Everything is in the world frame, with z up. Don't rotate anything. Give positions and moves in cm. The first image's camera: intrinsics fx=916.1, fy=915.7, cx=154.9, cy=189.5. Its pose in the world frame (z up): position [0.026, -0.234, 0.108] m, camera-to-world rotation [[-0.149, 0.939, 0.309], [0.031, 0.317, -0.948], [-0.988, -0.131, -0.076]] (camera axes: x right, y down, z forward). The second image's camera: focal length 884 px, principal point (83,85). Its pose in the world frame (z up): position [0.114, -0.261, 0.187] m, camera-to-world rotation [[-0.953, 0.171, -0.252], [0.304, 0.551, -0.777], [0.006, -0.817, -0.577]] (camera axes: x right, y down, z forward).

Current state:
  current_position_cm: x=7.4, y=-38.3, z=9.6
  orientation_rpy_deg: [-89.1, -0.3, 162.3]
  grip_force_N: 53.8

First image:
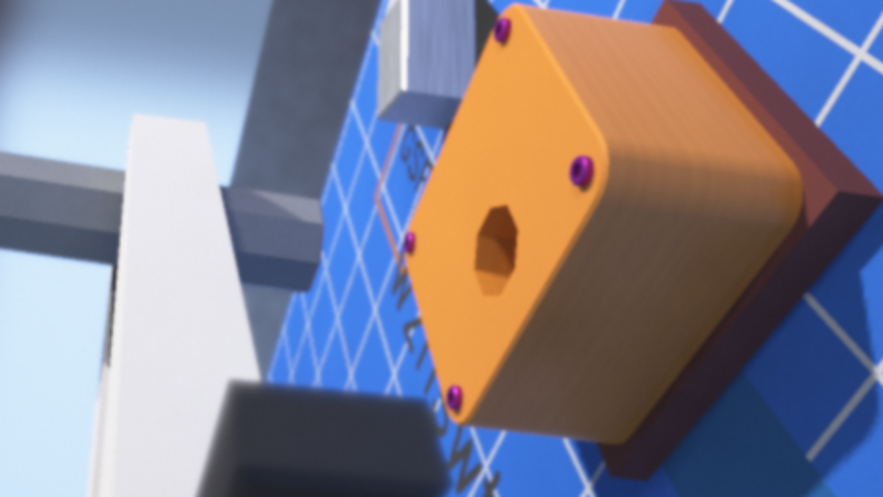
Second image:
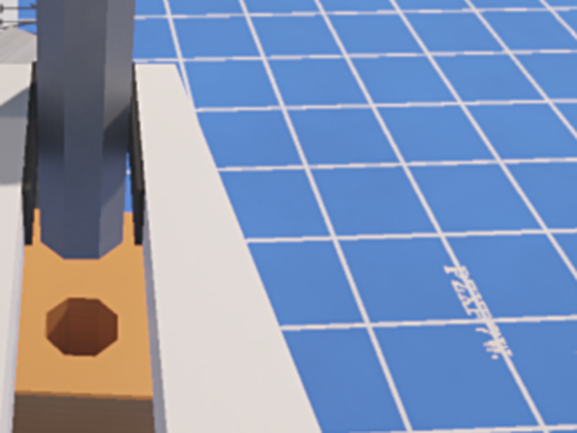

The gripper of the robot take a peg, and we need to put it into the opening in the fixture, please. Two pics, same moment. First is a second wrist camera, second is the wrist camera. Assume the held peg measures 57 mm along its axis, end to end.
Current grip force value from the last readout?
53.8 N

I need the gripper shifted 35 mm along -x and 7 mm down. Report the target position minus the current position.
x=-3.5, y=0.0, z=-0.7
